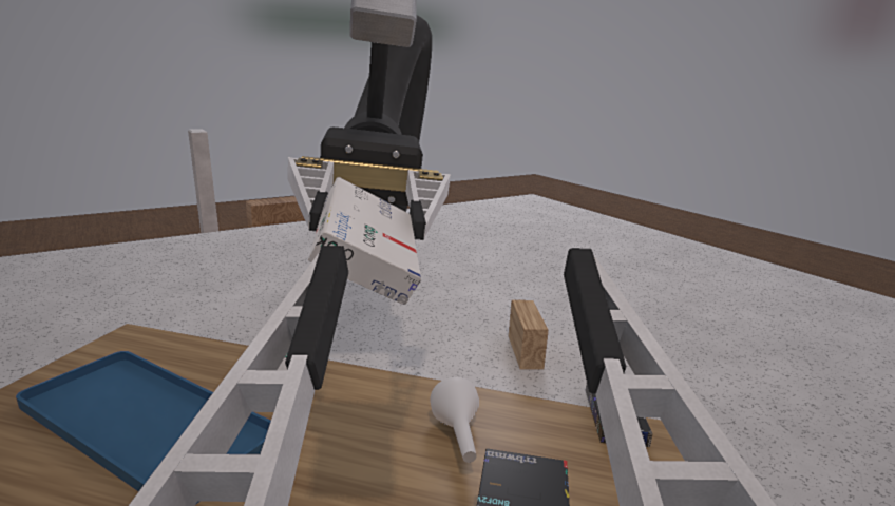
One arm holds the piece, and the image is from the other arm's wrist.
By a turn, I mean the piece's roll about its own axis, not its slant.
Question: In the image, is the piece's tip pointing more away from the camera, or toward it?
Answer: toward
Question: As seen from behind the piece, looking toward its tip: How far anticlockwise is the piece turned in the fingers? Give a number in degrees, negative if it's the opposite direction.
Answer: 23
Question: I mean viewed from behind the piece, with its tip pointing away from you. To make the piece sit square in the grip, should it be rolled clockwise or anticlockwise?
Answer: clockwise
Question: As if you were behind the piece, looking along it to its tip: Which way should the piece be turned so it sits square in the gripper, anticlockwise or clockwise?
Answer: clockwise
